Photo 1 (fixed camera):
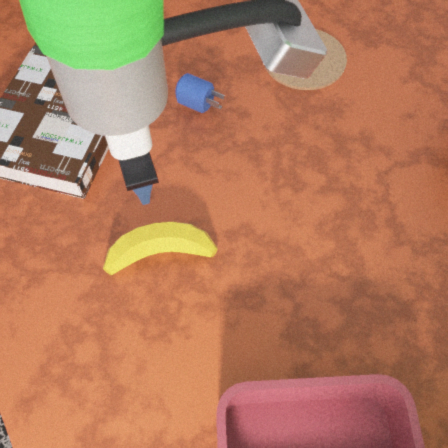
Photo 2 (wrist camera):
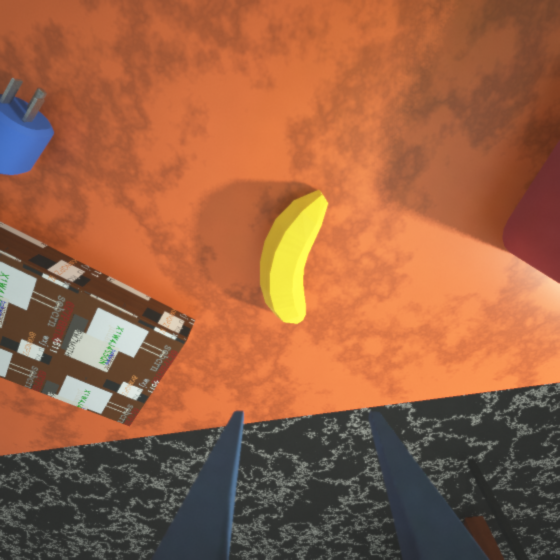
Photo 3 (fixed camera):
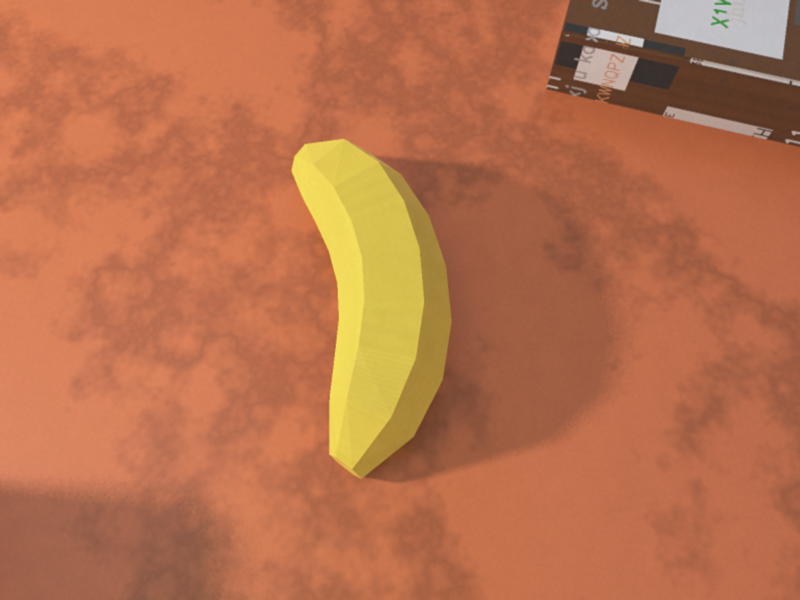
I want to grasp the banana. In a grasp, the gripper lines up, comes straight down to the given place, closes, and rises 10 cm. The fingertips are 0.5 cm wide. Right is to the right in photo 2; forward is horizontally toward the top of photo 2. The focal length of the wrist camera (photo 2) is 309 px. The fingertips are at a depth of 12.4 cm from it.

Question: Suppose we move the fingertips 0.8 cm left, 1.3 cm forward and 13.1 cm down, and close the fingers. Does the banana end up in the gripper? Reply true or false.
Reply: true

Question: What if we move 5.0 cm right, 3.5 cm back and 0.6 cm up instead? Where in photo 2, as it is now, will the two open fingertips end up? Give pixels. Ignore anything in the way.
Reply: [360, 479] and [474, 480]

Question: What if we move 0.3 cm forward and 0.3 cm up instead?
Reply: [242, 415] and [371, 416]

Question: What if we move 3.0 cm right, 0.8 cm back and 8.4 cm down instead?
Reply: [304, 311] and [381, 311]

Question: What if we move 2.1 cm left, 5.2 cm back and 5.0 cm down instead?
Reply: [223, 399] and [303, 400]
